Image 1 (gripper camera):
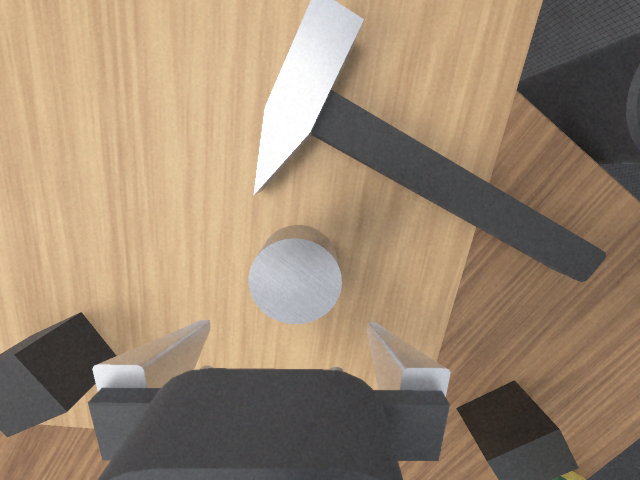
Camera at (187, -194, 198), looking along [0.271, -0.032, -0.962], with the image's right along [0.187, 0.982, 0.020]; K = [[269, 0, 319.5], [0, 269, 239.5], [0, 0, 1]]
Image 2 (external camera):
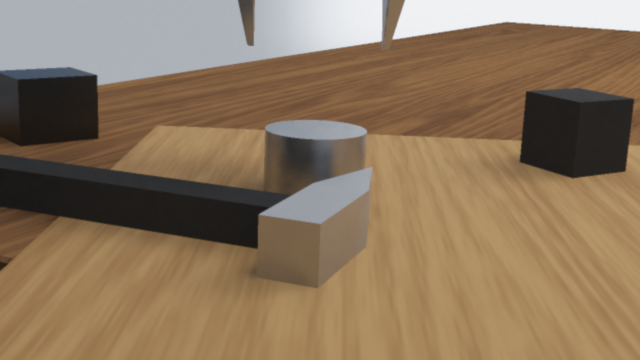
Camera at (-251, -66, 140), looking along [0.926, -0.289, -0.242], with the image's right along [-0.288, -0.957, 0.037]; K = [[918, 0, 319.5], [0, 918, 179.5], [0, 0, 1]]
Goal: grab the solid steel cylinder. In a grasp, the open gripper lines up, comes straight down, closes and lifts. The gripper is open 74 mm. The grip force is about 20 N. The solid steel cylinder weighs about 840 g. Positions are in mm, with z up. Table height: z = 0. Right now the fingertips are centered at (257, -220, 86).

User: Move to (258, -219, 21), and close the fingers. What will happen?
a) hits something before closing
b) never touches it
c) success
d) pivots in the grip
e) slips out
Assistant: c

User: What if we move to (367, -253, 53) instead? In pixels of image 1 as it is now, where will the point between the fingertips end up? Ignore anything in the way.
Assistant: (282, 440)

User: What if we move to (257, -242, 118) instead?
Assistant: (222, 388)
